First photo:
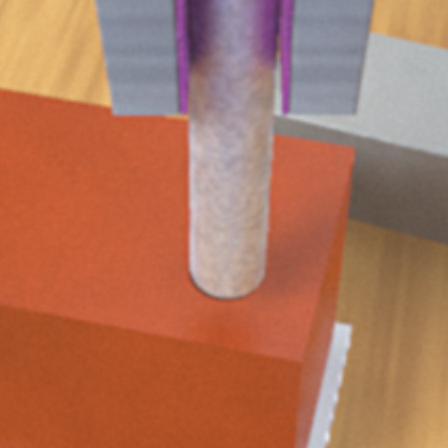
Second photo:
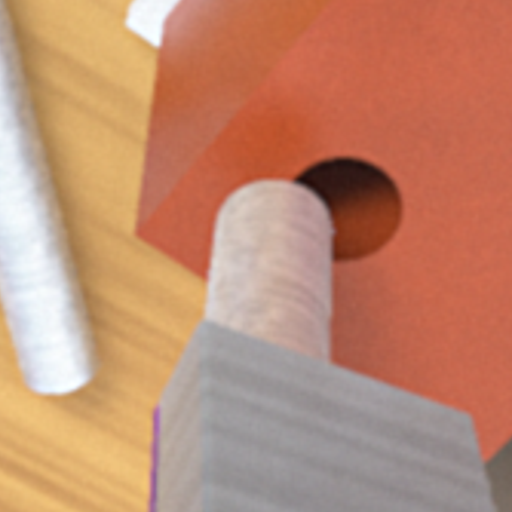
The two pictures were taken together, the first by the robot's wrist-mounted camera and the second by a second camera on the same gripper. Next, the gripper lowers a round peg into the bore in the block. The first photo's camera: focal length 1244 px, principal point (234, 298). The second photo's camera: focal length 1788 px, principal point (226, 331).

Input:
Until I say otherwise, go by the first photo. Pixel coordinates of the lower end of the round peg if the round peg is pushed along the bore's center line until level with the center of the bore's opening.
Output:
(227, 306)
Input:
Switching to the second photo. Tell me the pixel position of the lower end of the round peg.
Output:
(273, 231)
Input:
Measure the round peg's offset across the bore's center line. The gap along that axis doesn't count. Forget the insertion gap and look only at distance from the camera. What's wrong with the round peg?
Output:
Too close to the camera.
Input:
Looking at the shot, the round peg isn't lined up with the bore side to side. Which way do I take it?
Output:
Right
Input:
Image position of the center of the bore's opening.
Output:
(342, 210)
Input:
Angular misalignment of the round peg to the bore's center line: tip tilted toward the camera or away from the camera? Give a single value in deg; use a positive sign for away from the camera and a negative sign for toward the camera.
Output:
0
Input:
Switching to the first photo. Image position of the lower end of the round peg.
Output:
(228, 268)
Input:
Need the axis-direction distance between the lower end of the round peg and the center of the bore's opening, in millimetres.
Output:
7 mm
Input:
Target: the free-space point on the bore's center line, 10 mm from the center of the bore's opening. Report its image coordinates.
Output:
(227, 215)
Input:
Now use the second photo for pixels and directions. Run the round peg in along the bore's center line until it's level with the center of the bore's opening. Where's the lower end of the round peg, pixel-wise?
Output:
(274, 184)
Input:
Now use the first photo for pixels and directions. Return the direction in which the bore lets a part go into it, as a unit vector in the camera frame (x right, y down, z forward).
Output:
[-0.01, 0.63, 0.78]
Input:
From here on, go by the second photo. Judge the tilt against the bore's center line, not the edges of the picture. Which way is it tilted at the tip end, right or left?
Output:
right
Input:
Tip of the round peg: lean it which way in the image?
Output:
Left
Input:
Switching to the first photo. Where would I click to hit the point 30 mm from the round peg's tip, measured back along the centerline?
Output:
(232, 77)
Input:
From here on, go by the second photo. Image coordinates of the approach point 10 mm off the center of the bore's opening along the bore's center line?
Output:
(346, 277)
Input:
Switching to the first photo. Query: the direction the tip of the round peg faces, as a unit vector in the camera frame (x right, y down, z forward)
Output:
[-0.02, 0.60, 0.80]
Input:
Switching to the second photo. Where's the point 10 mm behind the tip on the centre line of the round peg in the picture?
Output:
(268, 303)
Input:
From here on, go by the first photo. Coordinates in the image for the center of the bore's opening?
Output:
(226, 270)
